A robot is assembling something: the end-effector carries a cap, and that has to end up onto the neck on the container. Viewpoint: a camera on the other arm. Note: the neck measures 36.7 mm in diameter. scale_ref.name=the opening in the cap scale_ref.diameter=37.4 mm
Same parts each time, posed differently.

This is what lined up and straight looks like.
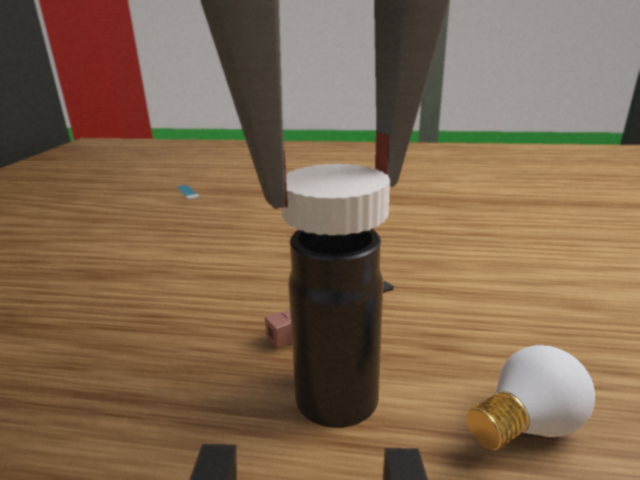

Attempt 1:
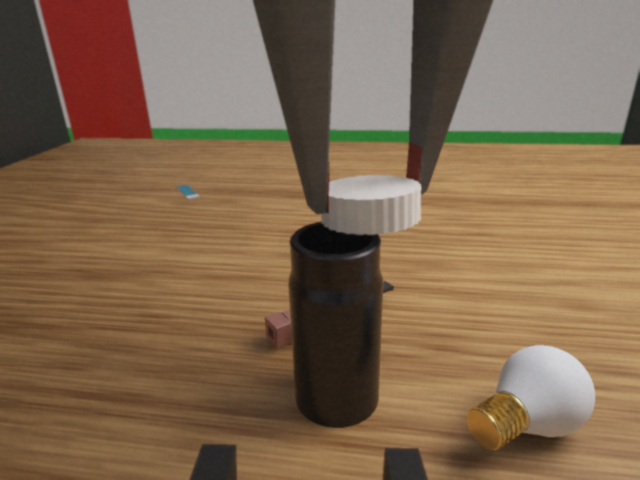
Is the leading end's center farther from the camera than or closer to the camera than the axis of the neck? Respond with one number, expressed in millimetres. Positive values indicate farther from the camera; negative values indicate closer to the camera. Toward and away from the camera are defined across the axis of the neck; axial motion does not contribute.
13
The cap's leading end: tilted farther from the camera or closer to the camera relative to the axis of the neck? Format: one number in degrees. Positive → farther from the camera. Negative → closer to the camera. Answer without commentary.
-5.2
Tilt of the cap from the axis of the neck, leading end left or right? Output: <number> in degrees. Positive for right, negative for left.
2.5

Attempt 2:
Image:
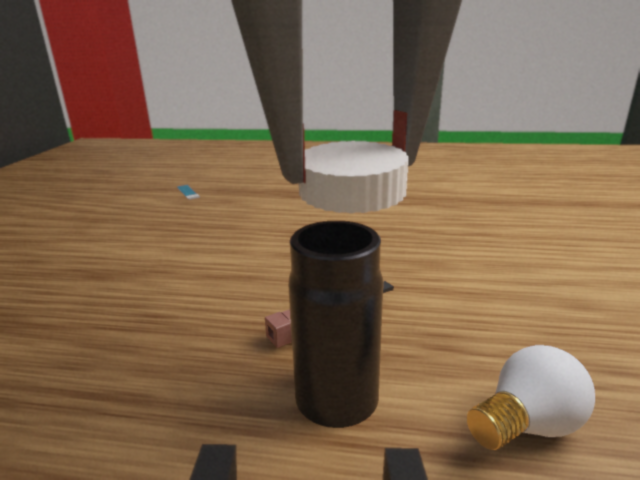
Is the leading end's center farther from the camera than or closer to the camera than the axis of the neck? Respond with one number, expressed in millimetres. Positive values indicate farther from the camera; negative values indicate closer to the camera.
3
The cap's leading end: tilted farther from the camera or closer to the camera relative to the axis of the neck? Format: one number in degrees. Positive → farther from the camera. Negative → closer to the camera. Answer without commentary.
2.7
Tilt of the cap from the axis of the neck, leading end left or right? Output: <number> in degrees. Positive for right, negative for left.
0.2

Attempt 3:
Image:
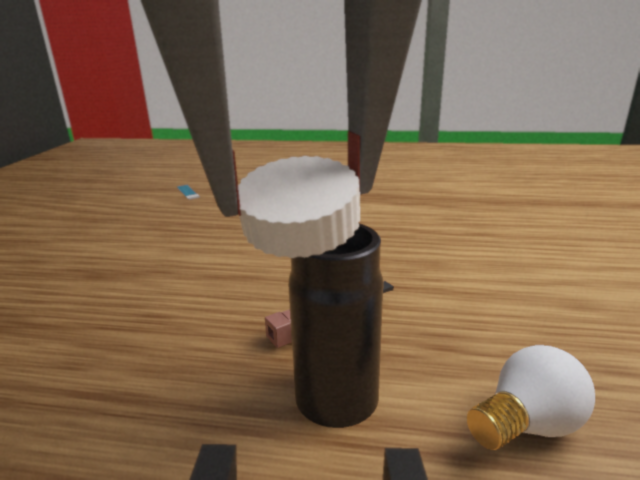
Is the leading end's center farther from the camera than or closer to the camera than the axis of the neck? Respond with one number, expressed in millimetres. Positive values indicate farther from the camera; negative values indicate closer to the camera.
-18
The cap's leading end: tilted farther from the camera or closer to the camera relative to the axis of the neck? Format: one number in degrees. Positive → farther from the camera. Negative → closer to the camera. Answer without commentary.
12.9
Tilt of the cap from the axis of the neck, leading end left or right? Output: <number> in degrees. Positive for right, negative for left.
3.5

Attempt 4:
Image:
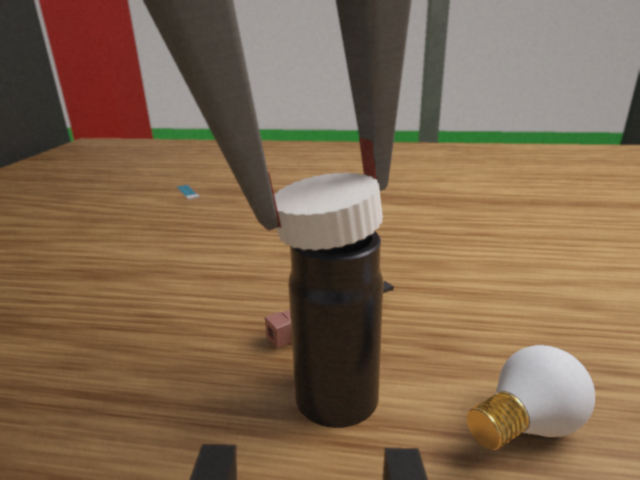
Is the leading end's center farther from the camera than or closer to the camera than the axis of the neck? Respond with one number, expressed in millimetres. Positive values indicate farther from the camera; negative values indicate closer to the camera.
-1
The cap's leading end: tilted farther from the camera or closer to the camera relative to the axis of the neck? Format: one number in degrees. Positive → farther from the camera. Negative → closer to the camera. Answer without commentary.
1.1
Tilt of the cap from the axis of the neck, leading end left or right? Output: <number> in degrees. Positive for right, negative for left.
8.1
